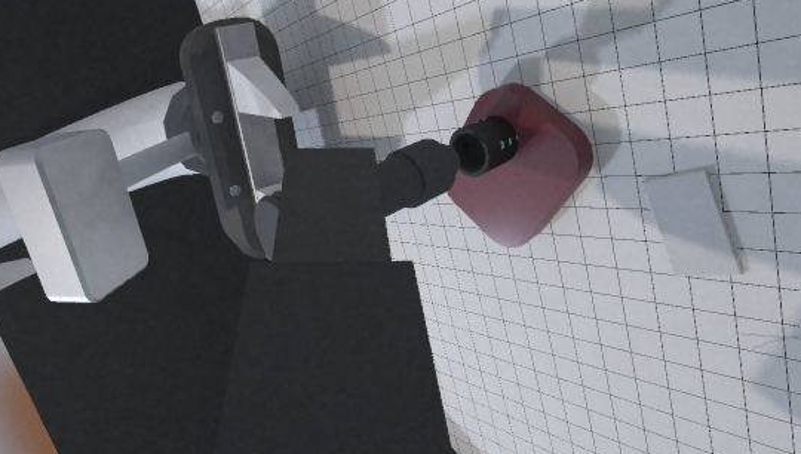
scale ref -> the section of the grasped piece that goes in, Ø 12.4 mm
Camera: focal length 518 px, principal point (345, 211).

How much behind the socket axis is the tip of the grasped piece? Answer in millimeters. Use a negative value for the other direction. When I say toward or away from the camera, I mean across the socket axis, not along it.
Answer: 0.7
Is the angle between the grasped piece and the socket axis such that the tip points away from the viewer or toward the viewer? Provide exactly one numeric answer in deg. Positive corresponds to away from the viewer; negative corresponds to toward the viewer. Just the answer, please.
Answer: 0.0
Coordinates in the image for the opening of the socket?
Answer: (468, 152)
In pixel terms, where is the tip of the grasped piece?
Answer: (448, 159)
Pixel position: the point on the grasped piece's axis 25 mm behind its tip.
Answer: (391, 185)
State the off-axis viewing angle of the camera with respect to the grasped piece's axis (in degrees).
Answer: 45.5°
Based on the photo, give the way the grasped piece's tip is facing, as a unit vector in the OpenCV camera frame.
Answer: [0.77, -0.36, 0.53]
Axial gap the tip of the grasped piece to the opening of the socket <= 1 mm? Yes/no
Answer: no
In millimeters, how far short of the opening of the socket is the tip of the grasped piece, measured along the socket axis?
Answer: 8.5 mm
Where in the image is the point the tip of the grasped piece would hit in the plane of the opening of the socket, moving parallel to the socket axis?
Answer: (465, 151)
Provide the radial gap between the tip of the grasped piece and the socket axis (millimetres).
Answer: 1.1 mm
